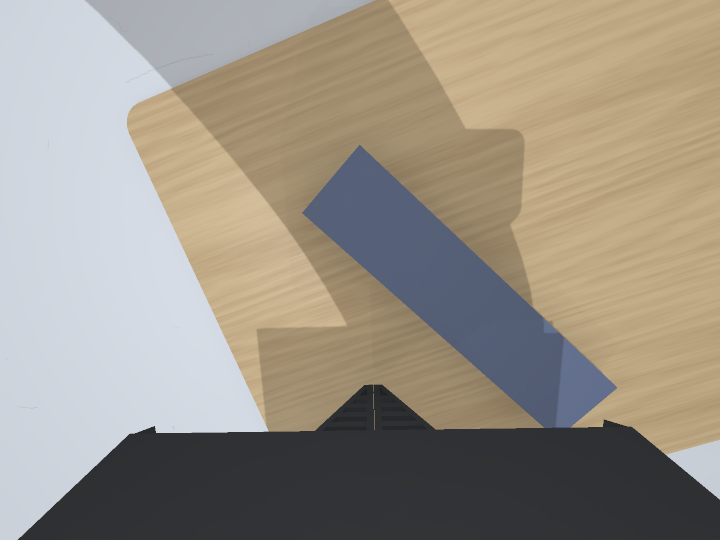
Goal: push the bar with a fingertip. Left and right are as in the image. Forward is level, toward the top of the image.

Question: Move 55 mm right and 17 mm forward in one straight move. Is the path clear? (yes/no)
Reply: no
